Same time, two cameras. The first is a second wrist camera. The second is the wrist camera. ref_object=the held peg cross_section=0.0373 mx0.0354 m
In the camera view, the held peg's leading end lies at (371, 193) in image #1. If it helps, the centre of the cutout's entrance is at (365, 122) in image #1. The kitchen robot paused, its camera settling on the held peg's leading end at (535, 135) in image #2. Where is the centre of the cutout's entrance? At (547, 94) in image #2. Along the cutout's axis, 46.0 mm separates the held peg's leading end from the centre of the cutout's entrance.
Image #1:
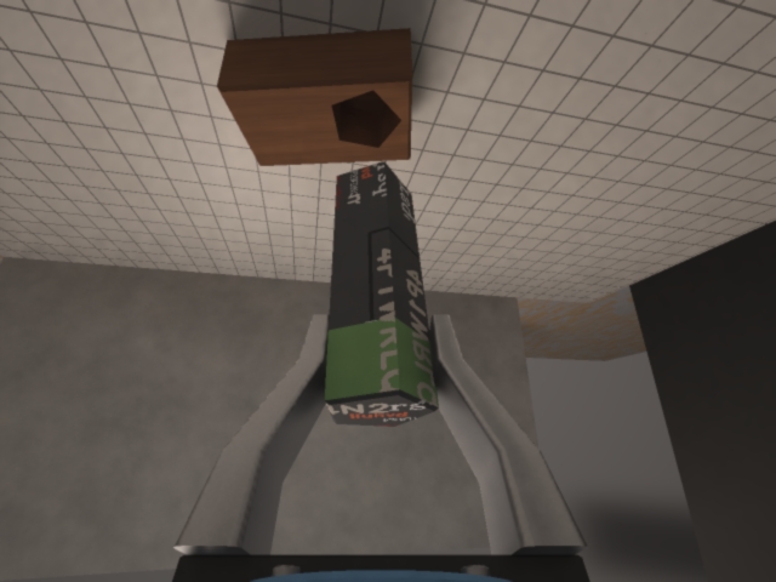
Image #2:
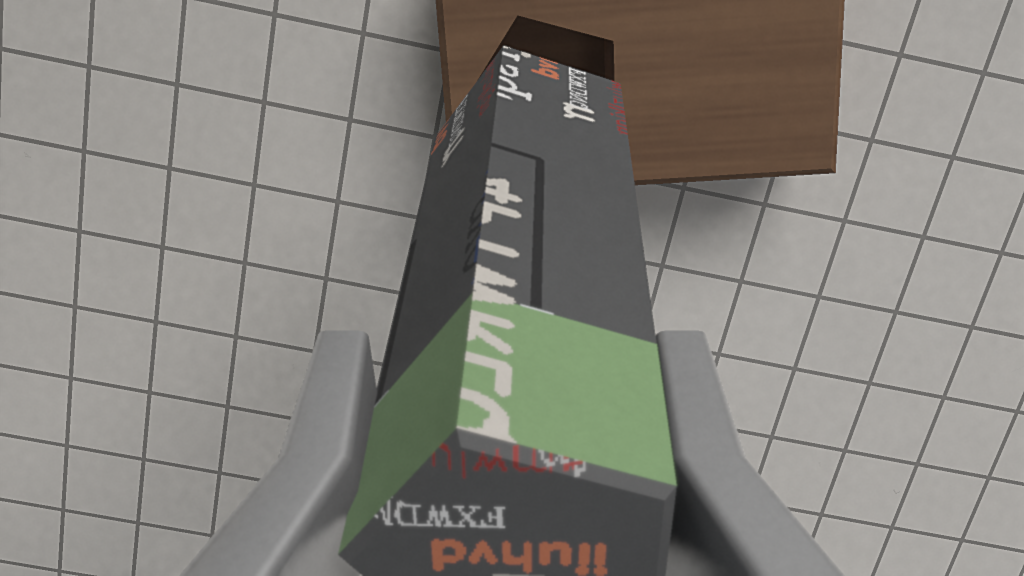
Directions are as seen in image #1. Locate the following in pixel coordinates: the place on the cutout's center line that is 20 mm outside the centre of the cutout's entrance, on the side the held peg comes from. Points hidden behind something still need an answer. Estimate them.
(364, 151)

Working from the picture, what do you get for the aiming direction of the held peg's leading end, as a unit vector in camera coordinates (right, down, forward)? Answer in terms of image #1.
[-0.04, -0.83, 0.56]

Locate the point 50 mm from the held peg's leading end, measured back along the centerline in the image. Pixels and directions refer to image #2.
(530, 275)

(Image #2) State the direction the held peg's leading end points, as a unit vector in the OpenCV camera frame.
[0.04, -0.56, 0.83]

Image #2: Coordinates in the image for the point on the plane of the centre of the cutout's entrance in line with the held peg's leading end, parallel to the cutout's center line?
(531, 95)

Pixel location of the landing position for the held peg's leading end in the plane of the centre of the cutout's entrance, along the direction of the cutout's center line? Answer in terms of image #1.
(372, 121)

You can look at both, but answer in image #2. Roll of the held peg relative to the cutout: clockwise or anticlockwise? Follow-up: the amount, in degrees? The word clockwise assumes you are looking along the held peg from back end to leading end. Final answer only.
Clockwise, 4°

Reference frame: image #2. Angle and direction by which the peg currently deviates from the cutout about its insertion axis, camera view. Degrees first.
4° clockwise

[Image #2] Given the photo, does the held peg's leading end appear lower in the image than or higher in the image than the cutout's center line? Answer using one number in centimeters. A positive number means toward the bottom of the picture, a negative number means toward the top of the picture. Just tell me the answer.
0.0

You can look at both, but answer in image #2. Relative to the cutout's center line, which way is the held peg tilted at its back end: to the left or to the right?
Left

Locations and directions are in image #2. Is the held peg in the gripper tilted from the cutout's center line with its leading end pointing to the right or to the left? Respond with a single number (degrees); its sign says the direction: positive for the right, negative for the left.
2

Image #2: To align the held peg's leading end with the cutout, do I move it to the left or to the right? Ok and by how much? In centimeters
Right, 0.4 cm

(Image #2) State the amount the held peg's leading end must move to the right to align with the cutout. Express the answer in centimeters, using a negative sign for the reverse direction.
0.4

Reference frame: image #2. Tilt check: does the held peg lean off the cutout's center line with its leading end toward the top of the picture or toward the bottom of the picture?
Up

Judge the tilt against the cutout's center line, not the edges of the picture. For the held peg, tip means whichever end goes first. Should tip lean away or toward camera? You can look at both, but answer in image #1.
toward

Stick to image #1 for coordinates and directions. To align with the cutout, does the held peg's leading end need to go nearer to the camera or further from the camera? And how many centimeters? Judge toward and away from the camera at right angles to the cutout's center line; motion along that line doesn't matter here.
0.0 cm
